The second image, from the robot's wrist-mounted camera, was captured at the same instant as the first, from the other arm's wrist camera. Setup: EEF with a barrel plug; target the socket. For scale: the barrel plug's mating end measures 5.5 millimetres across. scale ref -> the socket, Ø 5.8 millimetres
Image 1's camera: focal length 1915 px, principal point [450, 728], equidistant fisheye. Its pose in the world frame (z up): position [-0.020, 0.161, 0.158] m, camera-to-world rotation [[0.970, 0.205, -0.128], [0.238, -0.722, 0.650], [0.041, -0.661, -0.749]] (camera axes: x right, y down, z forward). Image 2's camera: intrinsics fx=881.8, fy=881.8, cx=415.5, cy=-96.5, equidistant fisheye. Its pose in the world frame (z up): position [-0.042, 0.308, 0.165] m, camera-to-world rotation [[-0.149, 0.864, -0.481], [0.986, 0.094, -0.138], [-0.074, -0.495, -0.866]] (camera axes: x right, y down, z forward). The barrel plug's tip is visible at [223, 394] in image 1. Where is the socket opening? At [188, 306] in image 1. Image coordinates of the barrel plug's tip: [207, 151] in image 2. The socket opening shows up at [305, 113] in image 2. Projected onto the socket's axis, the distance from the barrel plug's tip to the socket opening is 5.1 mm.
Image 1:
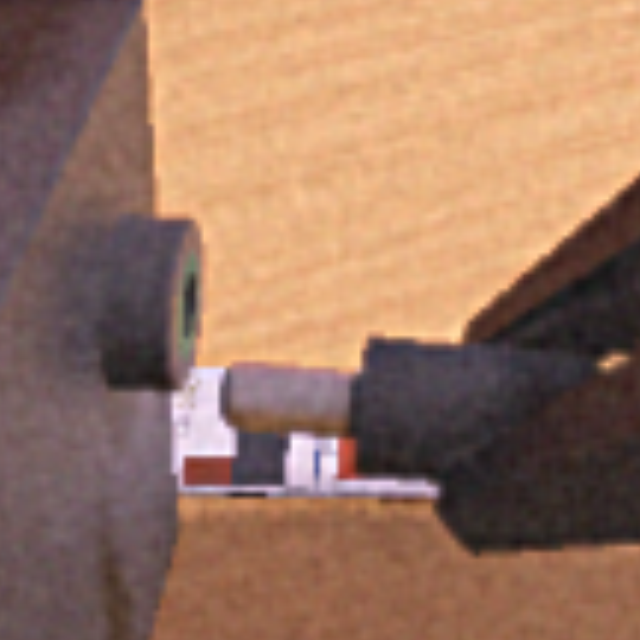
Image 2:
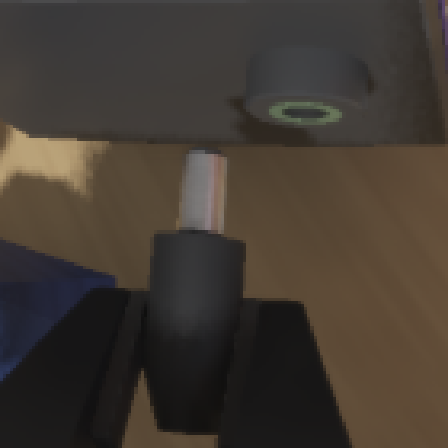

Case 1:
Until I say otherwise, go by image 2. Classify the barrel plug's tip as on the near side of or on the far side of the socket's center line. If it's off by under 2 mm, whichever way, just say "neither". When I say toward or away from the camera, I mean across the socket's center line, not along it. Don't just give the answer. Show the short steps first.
Image 2: tip at [207, 151], socket at [305, 113]
Image 1: tip at [223, 394], socket at [188, 306]
Let g be the gap along the axis, d the offset away from image 2's camera, and s the offset to the right in image 2
s ≈ -11.6 mm
In image 2 it looks 5.5 mm out along the axis: 0.96 g + 0.28 d + 0.02 s = 5.5
In image 1 it looks 6.7 mm across the axis (down is positive): 0.93 d - 0.37 s = 6.7
Solving: g = 5.2 mm, d = 2.6 mm
Final answer: far side
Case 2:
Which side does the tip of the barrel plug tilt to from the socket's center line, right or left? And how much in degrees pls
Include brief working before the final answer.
Tip at [207, 151]
30 mm back along its center line: [190, 396]
If it were straight, that would be at [192, 397]
The difference has a component of 3.0 px left
At about 8.71 px/mm, that's 3.0 / 8.71 = 0.3 mm
Its back end leans asin(0.3 / 30) = 1° that way, so its tip points right
Final answer: right, 1°
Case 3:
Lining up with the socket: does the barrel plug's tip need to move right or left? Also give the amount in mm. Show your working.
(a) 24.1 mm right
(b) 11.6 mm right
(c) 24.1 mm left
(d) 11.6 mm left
Tip at [207, 151], socket at [305, 113]
Gap along the axis ≈ 5.1 mm
Pushed straight in, it lands at [210, 111]
Its miss has a component of 94.8 px left
Scale that way ≈ 8.14 px/mm
Offset = 94.8 / 8.14 = 11.6 mm
Final answer: b
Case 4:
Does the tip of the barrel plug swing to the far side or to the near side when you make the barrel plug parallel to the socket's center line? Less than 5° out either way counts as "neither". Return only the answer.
neither
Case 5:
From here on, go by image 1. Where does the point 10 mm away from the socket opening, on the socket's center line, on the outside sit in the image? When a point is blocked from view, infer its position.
[307, 314]
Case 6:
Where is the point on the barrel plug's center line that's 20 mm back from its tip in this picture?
[477, 417]
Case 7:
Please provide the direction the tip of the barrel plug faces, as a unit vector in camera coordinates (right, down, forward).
[-0.99, -0.10, 0.04]
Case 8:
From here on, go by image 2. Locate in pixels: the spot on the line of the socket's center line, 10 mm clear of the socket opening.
[301, 193]
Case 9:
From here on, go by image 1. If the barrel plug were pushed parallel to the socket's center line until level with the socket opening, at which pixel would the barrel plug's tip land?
[159, 389]
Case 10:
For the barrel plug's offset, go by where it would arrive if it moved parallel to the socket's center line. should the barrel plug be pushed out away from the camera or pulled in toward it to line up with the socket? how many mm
pushed out away from the camera, 9.7 mm
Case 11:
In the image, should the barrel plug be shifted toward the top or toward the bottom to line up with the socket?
Toward the top
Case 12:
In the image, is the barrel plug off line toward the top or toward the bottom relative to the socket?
Toward the bottom
